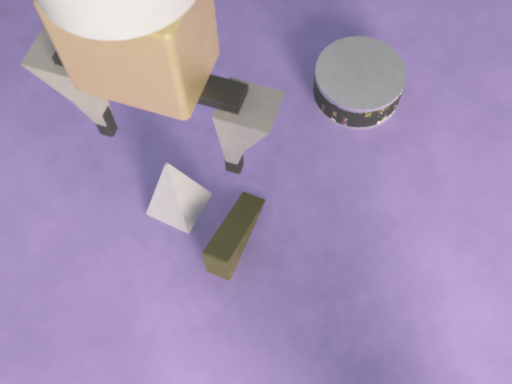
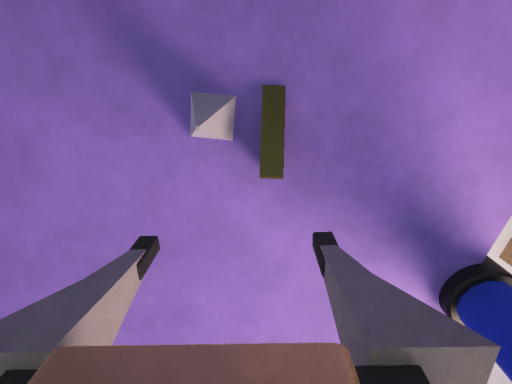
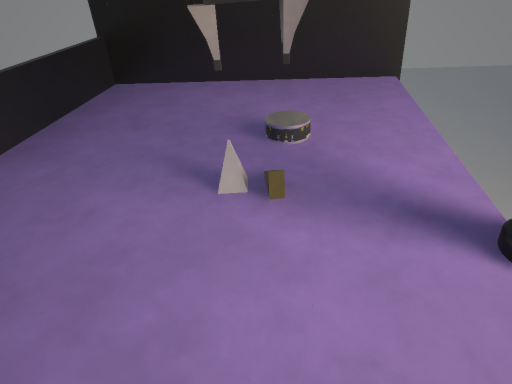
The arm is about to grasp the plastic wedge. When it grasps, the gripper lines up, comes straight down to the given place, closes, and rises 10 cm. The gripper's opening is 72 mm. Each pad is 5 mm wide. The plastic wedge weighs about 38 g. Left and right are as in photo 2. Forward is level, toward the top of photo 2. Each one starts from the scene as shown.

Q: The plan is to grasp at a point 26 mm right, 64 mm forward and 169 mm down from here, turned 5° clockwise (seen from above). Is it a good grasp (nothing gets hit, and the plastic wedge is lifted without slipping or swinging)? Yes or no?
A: No

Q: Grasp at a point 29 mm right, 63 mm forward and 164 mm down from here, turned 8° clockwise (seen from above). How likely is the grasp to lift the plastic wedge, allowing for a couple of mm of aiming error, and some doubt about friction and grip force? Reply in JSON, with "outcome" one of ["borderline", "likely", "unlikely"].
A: {"outcome": "unlikely"}

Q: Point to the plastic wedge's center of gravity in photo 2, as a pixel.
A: (271, 141)

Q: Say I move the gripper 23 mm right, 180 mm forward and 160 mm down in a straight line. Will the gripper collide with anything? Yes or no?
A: Yes

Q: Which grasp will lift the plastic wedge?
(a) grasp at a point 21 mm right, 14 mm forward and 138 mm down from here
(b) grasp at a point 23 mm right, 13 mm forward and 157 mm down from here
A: (b)

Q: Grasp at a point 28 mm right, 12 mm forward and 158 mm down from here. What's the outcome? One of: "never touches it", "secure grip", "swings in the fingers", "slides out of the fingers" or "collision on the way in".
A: secure grip
